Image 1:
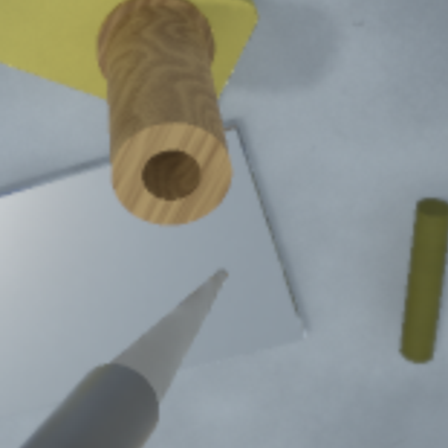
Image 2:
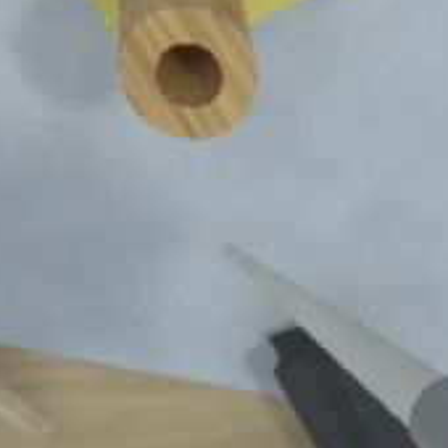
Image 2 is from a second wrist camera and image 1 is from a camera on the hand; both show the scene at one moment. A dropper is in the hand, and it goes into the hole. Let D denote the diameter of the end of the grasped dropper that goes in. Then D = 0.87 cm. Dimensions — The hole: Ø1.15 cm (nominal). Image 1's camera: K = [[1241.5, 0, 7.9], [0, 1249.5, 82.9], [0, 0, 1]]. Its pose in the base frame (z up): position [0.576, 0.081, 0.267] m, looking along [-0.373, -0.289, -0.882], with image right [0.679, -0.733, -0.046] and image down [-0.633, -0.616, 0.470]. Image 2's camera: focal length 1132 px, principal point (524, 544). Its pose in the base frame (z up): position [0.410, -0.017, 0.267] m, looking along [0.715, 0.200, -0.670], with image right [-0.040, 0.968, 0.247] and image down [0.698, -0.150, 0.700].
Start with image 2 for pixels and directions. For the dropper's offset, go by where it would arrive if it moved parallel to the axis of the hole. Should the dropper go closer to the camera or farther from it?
Closer
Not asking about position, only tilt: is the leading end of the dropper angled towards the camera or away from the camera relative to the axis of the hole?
away
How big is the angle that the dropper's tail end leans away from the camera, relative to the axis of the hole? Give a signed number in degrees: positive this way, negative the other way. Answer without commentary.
-3
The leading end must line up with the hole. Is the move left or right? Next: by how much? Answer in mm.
left, 2.6 mm
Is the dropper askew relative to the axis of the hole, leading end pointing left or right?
left
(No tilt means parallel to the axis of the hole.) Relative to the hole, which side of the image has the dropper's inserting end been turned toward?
Left
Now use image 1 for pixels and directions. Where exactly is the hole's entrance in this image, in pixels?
(171, 175)
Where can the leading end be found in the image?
(222, 274)
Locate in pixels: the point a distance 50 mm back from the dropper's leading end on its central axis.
(126, 394)
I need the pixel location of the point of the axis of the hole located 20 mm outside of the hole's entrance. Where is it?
(179, 235)
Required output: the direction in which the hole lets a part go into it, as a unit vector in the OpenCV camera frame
[0.05, -0.47, 0.88]
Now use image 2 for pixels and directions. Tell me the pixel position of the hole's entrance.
(189, 76)
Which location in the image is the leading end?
(228, 249)
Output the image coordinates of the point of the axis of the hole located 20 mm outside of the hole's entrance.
(195, 128)
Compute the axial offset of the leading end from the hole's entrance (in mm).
42.4 mm
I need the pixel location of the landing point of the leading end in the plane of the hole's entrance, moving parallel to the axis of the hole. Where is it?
(211, 126)
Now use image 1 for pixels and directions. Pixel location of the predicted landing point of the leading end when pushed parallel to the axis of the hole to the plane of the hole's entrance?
(198, 138)
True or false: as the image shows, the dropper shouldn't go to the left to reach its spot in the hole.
False
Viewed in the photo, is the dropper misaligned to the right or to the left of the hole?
Right
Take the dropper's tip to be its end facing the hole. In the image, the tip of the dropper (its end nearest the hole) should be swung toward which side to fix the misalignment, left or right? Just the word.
left
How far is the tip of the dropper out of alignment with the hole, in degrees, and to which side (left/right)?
17 degrees, right
